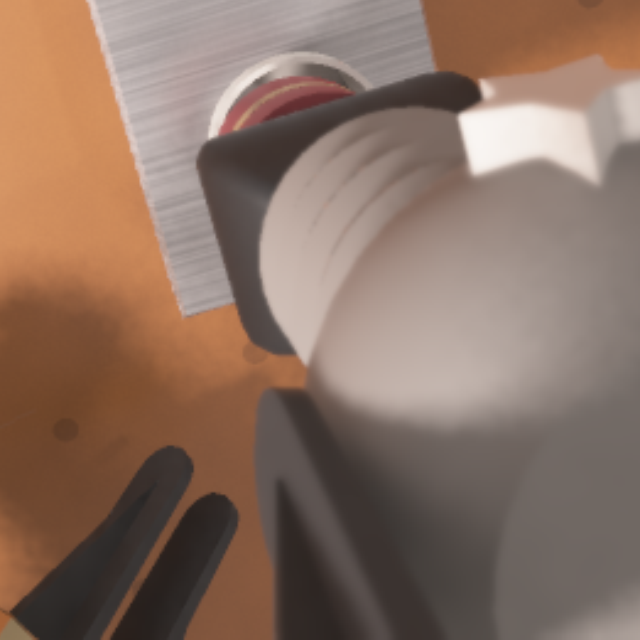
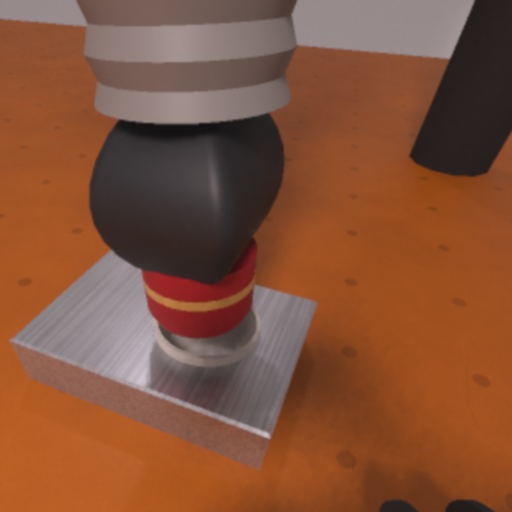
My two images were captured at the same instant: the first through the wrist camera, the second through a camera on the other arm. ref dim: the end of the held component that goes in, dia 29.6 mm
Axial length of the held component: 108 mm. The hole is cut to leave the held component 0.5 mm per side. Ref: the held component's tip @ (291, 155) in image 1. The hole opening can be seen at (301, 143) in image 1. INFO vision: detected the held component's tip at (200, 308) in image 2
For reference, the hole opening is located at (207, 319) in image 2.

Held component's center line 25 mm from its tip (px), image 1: (339, 195)
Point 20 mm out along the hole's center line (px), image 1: (337, 181)
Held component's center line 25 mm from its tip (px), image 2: (196, 223)
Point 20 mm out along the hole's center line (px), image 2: (210, 262)
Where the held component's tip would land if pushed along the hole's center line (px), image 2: (199, 325)
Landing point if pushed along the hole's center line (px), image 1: (281, 144)
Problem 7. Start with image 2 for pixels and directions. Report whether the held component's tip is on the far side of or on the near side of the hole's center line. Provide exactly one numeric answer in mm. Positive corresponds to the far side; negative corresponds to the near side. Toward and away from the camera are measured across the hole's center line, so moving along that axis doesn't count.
-2.9
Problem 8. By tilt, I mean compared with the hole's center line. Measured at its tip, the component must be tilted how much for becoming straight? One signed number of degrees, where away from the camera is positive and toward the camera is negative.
+3°
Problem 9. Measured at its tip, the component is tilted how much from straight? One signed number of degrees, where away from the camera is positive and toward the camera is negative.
-3°
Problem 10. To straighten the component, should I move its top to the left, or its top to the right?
Top to the right
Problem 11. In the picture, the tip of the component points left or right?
right
